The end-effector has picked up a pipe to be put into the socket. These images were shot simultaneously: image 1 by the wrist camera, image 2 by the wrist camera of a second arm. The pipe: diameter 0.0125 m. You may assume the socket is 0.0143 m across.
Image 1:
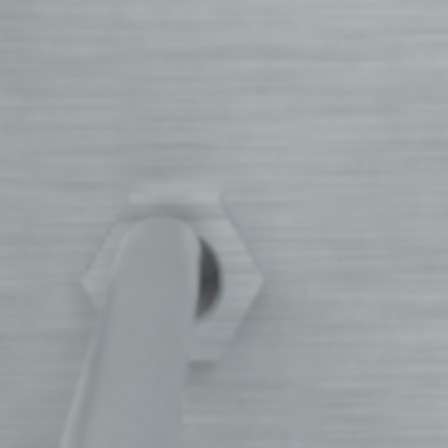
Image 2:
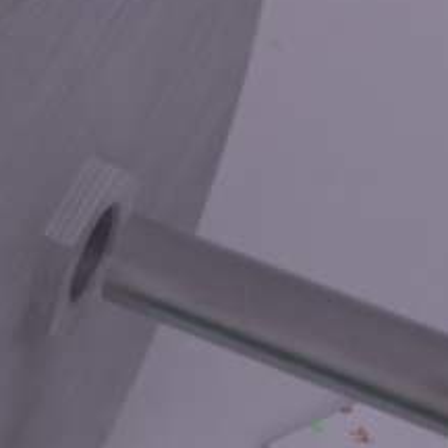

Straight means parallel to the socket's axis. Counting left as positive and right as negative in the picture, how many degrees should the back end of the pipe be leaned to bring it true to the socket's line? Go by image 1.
2°
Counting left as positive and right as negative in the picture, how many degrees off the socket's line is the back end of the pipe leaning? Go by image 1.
-2°
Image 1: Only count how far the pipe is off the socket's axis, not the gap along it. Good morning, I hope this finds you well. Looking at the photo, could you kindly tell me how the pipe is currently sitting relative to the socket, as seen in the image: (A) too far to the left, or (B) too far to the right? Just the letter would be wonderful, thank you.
A
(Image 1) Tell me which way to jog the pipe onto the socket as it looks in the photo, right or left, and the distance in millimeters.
Right, 2.7 millimeters
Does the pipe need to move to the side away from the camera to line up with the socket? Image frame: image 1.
Yes
